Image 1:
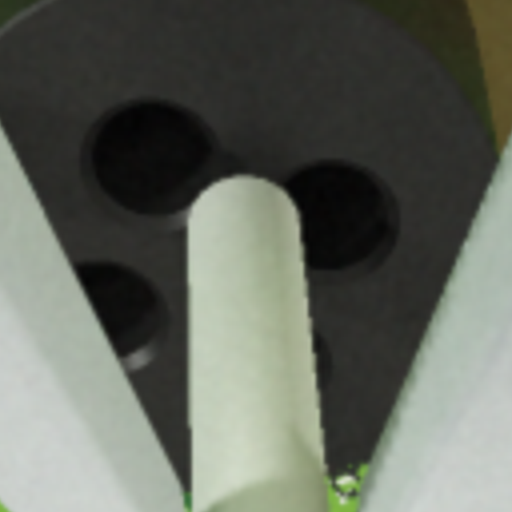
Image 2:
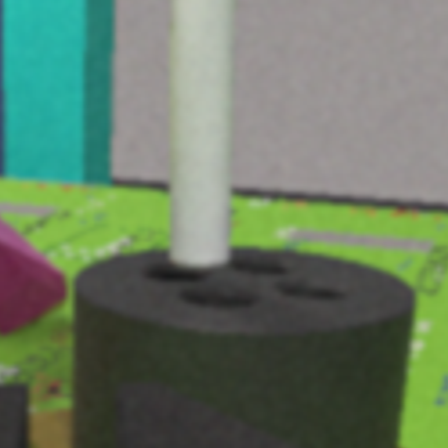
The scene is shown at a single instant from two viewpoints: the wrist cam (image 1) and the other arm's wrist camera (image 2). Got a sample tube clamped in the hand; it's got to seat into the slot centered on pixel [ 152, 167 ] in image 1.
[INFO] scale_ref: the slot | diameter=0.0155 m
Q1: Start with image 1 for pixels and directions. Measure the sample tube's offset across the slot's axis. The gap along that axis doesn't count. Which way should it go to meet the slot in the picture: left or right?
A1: Left
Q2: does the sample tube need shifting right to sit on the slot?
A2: no
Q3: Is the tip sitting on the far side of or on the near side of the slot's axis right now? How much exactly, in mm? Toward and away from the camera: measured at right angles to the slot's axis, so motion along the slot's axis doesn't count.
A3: 3.6 mm to the far side
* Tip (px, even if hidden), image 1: (243, 223)
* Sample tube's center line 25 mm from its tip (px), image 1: (250, 336)
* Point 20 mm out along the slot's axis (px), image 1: (142, 251)
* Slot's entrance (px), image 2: (219, 297)
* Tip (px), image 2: (199, 261)
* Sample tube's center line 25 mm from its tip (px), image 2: (201, 150)
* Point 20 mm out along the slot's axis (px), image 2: (225, 207)
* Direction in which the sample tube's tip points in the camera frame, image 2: [0.02, 0.95, 0.33]
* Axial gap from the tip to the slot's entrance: 5.2 mm
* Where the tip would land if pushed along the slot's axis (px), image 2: (198, 283)
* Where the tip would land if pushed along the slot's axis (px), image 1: (244, 202)
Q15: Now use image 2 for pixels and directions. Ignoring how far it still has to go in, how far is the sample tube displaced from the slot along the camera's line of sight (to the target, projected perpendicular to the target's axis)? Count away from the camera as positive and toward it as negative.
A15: +11.4 mm
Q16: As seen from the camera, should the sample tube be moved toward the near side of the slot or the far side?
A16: near
